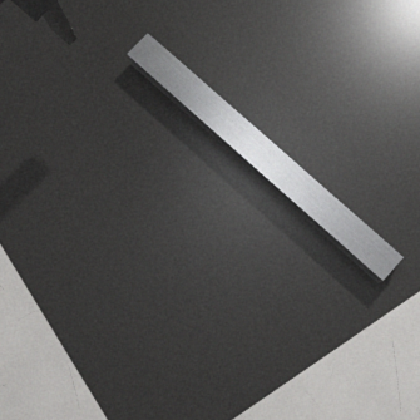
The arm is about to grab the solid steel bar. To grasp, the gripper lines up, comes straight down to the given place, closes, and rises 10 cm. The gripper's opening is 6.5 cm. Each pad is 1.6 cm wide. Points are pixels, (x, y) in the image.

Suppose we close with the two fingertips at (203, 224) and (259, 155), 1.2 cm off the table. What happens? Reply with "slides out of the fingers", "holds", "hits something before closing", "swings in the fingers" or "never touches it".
hits something before closing
